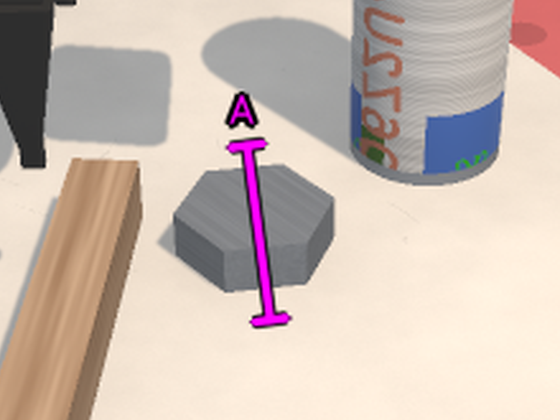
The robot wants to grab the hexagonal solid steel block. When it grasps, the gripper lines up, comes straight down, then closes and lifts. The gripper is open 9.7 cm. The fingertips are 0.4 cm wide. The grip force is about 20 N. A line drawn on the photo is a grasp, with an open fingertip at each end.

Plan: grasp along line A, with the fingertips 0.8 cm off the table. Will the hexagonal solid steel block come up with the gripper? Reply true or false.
true
